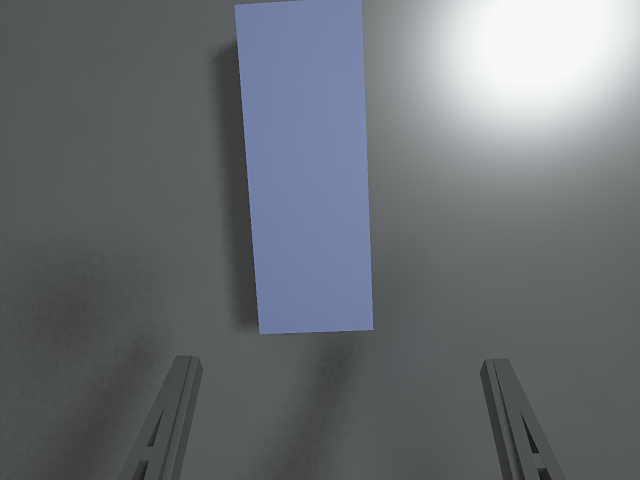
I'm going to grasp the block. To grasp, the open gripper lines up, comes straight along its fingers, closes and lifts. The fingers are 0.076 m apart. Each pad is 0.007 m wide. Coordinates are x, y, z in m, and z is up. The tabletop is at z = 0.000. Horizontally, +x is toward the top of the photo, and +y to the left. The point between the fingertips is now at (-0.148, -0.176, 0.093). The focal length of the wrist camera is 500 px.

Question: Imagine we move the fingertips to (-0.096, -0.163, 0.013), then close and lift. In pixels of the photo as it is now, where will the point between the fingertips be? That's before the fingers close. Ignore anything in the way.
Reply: (309, 162)

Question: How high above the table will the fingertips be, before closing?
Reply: 0.013 m

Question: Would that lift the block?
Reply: Yes

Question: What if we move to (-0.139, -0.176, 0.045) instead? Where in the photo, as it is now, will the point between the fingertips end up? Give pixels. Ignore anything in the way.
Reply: (340, 285)

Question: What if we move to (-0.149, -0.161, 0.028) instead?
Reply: (302, 297)

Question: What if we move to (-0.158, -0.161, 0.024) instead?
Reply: (305, 316)

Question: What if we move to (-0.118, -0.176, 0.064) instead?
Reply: (340, 236)

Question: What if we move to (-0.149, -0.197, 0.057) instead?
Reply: (402, 323)

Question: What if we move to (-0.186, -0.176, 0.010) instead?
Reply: (339, 366)

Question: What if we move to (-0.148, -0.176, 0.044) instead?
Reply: (340, 308)

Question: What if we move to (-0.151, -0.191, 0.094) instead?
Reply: (398, 378)
